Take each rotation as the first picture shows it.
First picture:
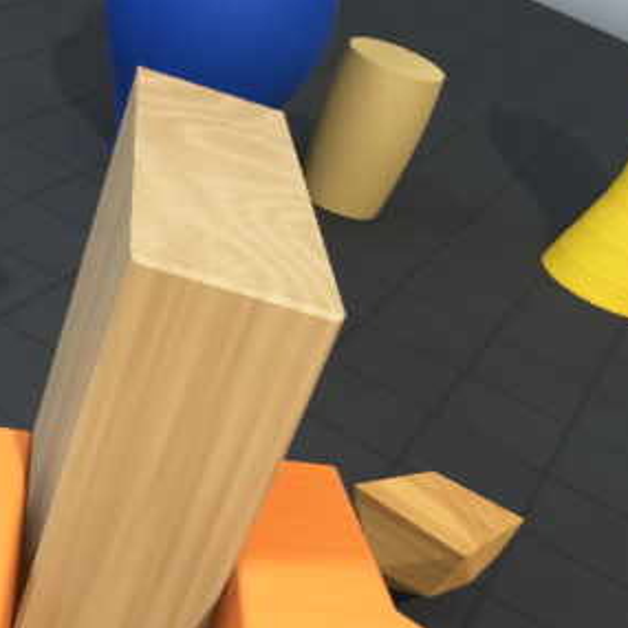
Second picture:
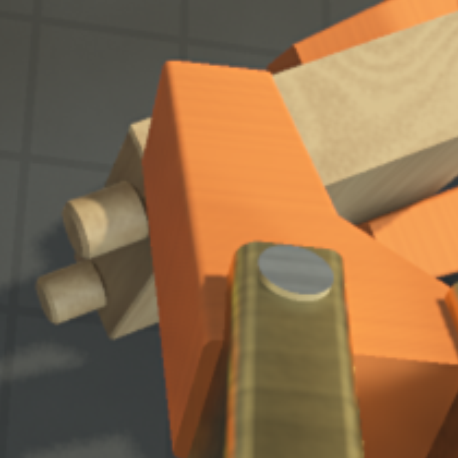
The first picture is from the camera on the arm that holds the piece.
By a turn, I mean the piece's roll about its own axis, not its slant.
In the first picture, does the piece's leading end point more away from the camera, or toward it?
Away
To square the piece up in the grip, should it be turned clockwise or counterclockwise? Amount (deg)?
9.8° counterclockwise
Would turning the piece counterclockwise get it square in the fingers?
Yes
